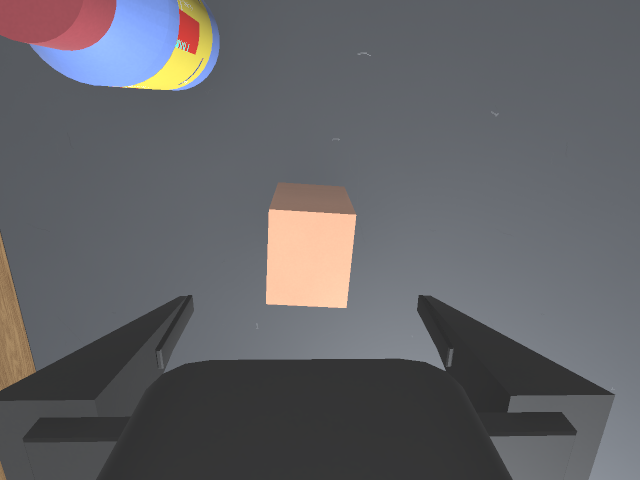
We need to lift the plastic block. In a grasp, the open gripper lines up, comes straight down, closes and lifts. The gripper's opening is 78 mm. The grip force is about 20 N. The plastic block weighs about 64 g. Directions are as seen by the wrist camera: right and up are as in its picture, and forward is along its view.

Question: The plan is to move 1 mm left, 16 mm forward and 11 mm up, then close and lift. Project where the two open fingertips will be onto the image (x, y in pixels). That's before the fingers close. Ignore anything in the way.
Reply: (204, 268) and (405, 268)

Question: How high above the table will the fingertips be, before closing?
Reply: 58 mm

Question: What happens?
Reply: The fingers miss it, and close on air.

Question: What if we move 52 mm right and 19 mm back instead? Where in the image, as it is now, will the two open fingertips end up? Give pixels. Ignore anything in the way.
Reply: (347, 312) and (603, 312)

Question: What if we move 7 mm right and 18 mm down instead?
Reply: (213, 356) and (436, 354)

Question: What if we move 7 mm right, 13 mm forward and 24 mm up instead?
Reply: (221, 234) and (427, 235)
